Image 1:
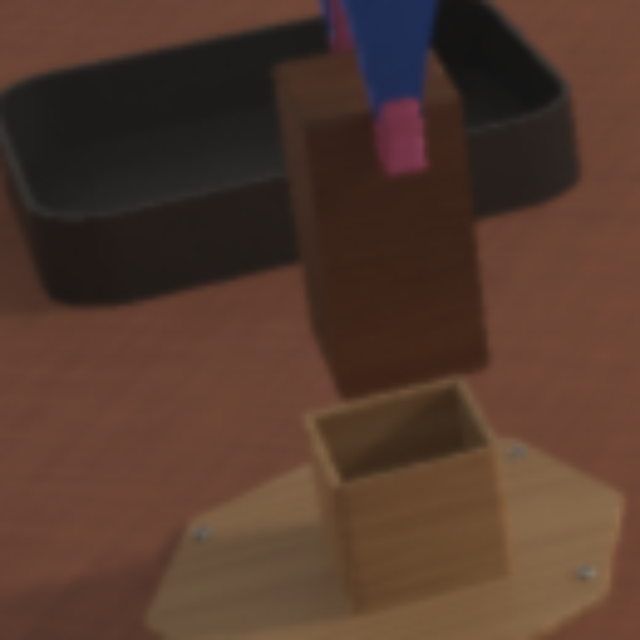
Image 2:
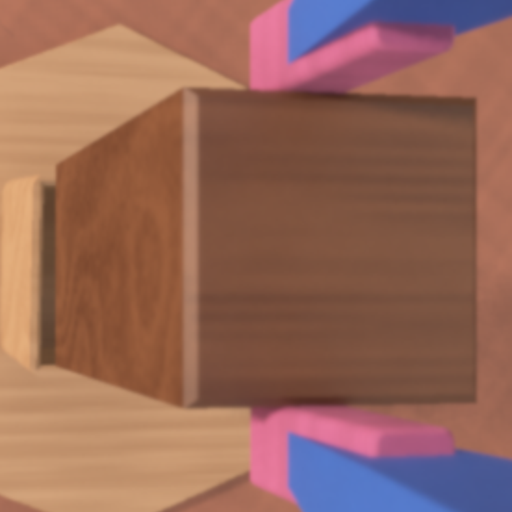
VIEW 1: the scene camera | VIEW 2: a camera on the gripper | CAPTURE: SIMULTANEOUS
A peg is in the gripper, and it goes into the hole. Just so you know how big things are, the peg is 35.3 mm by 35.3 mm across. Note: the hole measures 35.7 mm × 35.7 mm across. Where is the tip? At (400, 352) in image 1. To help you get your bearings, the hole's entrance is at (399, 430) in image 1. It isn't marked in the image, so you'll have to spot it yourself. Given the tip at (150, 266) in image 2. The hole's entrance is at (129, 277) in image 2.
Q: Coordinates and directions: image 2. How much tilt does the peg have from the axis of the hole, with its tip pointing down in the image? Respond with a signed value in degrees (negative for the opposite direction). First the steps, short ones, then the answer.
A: Tip at (150, 266)
50 mm back along its center line: (257, 256)
If it were straight, that would be at (261, 284)
The difference has a component of 27.4 px up in the image
At about 7.51 px/mm, that's 27.4 / 7.51 = 3.6 mm
Its tail end leans asin(3.6 / 50) = 4° that way, so its tip points down in the image
Answer: 4
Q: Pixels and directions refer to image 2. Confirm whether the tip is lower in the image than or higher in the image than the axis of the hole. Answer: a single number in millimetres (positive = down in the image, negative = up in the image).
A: -2.7
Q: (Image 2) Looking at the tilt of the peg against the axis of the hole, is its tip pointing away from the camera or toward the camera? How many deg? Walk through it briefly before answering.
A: Tip at (150, 266)
50 mm back along its center line: (257, 256)
If it were straight, that would be at (261, 284)
The difference has a component of 9.1 px toward the camera
At about 7.04 px/mm, that's 9.1 / 7.04 = 1.3 mm
Its tail end leans asin(1.3 / 50) = 1° that way, so its tip points away from the camera
Answer: Away, 1 degree
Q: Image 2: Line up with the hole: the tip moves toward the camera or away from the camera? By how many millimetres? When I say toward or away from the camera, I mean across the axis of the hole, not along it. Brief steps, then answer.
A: Image 2: tip at (150, 266), hole at (129, 277)
Image 1: tip at (400, 352), hole at (399, 430)
Let g be the gap along the axis, d the offset away from image 2's camera, and s the offset downward in image 2
s ≈ -2.7 mm
In image 2 it looks 3.3 mm out along the axis: 0.28 g + 0.96 d + 0.02 s = 3.3
In image 1 it looks 18.4 mm out along the axis: 0.88 g + 0.01 d + 0.48 s = 18.4
Solving: g = 22.4 mm, d = -3.0 mm
Answer: Away, 3.0 mm
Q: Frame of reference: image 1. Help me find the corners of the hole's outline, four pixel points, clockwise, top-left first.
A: (312, 416), (454, 381), (488, 444), (340, 482)
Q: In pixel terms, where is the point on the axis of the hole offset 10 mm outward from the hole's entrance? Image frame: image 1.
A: (393, 394)
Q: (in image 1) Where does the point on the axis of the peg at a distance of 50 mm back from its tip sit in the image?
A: (376, 169)
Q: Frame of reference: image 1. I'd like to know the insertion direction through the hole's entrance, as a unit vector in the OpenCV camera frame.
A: [0.05, 0.92, 0.39]
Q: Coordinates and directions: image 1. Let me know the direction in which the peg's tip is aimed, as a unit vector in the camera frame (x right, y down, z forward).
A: [0.01, 0.89, 0.45]
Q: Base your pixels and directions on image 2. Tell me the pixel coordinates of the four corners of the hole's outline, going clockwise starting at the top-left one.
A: (44, 185), (217, 189), (211, 364), (40, 366)
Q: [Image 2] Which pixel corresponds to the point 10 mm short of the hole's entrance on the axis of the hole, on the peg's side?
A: (144, 280)
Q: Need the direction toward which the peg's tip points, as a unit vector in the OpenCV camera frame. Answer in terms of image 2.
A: [-0.18, 0.00, 0.98]
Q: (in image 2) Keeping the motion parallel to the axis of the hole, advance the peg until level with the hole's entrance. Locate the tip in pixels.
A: (117, 260)
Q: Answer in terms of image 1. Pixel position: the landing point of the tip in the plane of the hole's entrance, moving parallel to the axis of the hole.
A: (412, 433)
